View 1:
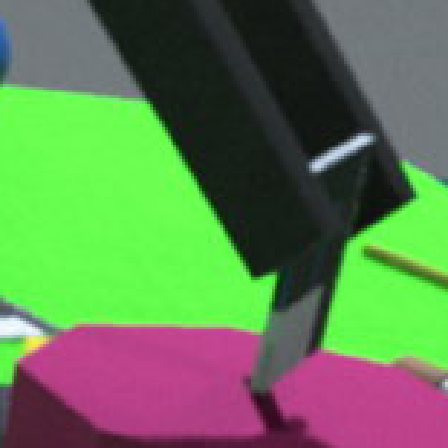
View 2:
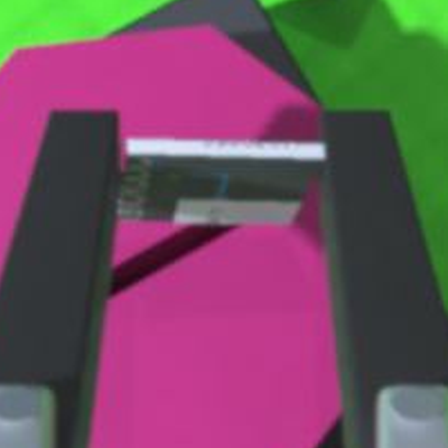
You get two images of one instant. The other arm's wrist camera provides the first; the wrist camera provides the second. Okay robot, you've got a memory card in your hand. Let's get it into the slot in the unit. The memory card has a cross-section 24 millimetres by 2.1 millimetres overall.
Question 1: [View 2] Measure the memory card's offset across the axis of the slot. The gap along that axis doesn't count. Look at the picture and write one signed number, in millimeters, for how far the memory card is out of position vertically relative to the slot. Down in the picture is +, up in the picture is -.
-4 mm
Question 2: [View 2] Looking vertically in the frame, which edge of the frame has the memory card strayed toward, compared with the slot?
The top edge
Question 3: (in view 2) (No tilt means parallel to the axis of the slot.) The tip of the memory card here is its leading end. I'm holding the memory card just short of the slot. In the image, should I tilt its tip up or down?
Up
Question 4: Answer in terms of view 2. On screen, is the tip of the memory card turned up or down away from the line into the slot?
down
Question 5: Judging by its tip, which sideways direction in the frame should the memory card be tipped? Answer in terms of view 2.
Right
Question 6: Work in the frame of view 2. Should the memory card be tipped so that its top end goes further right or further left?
left
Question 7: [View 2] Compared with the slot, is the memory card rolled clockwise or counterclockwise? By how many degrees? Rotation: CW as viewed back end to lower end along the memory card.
29.6° clockwise
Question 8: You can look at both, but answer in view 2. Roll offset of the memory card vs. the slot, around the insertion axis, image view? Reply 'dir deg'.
cw 29.6
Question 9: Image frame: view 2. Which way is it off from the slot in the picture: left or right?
Right
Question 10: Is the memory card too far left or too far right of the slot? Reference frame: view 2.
right
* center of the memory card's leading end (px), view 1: (286, 368)
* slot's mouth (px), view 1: (265, 403)
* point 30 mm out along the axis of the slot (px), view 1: (307, 204)
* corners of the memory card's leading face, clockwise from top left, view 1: (248, 390), (309, 343), (322, 347), (262, 394)
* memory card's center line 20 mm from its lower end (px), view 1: (318, 236)
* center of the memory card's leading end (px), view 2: (204, 216)
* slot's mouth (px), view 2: (167, 251)
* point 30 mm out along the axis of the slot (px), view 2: (157, 210)
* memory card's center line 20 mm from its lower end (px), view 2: (217, 176)
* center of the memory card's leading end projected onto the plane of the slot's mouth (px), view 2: (205, 226)
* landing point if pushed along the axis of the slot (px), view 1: (276, 418)
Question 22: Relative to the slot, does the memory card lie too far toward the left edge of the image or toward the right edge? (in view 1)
It lies too far toward the right edge.
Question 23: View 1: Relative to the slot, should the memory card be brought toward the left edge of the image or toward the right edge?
It should be brought toward the left edge.
